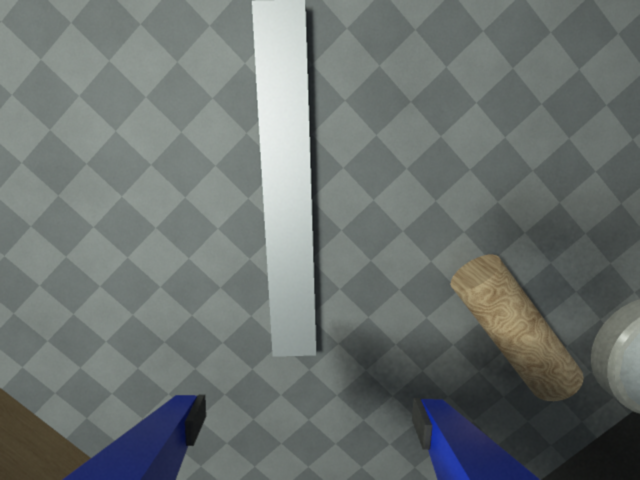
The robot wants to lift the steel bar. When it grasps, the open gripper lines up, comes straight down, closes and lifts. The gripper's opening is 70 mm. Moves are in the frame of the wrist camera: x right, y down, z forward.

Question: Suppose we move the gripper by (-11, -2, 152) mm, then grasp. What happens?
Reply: It swings in the fingers, since they grip too far from its center of mass.
